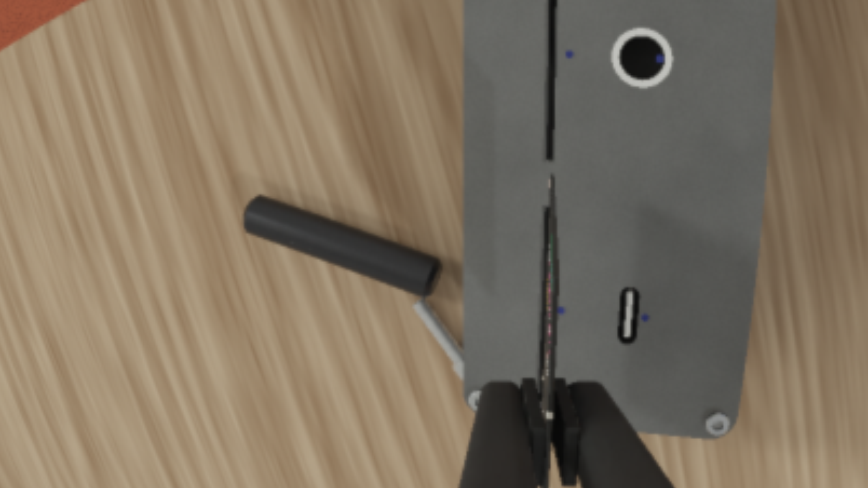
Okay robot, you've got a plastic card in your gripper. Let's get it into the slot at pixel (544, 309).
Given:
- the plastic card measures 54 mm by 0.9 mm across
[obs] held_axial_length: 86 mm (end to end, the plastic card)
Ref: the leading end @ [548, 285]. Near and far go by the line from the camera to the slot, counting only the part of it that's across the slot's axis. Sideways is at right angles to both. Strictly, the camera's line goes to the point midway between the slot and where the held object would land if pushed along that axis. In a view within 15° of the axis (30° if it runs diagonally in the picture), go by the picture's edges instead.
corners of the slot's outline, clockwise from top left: [544, 209], [551, 209], [544, 402], [537, 401]
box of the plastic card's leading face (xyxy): [542, 179, 554, 385]
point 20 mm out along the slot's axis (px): [534, 332]
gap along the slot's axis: 22 mm
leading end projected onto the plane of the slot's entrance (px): [559, 263]

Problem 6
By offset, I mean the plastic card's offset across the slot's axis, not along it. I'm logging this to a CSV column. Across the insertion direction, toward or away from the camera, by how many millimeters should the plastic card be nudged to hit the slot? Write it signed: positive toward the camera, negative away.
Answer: -13

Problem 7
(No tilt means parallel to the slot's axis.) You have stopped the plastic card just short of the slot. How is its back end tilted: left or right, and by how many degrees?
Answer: Right, 7°
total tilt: 7 deg
